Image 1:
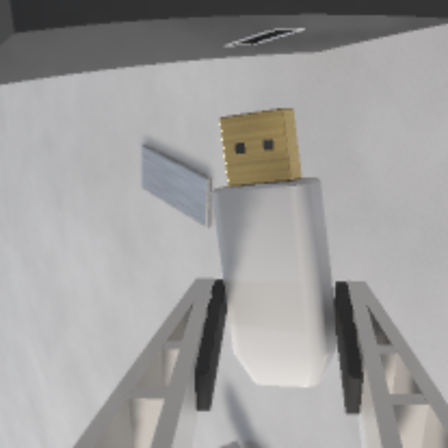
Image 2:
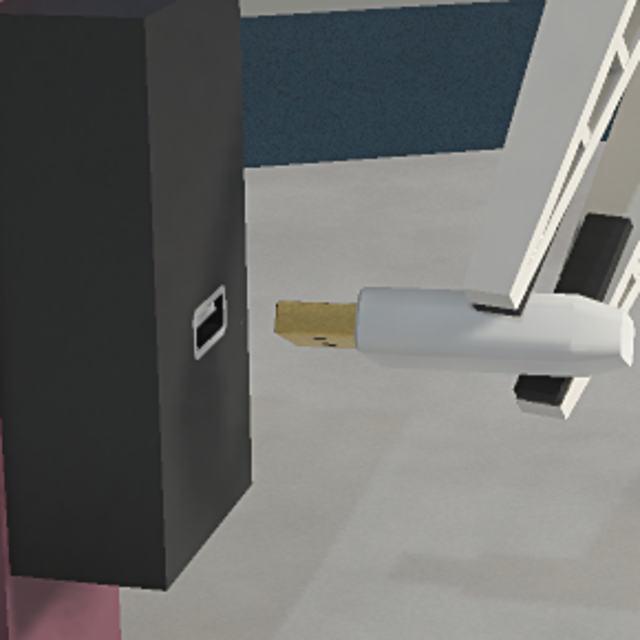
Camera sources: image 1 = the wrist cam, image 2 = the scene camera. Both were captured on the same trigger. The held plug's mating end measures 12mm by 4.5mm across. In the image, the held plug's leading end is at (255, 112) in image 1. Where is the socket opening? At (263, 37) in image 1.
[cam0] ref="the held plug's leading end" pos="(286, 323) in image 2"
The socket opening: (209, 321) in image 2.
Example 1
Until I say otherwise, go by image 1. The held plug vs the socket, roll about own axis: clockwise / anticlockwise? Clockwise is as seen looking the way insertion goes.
Clockwise
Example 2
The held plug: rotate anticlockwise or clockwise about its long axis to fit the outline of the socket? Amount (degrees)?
Anticlockwise, 27°
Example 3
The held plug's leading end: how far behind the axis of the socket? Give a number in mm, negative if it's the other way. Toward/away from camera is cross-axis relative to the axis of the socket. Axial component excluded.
1.6
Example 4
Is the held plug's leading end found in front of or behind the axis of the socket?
Behind
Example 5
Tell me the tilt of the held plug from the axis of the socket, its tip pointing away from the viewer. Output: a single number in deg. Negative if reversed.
1
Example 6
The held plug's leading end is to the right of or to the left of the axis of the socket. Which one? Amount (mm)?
Left, 3.2 mm
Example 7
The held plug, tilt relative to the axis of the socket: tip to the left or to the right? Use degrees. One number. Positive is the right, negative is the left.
1
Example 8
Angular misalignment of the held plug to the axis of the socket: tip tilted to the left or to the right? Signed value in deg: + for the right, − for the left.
1
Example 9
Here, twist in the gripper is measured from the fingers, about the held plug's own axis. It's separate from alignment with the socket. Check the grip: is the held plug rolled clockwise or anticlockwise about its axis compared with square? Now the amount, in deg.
Anticlockwise, 25°
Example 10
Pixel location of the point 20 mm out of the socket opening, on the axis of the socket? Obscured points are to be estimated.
(281, 155)
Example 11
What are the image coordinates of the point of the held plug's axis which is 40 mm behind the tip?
(284, 341)
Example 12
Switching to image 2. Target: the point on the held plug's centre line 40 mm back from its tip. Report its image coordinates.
(573, 336)
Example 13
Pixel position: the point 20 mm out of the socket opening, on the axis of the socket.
(346, 331)
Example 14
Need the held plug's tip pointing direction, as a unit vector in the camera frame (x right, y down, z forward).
[-0.96, -0.04, 0.28]
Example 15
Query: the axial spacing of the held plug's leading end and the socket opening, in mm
12.2 mm
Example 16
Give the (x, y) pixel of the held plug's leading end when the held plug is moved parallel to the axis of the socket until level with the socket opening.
(202, 318)
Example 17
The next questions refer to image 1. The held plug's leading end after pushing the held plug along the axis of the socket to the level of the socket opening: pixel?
(244, 41)
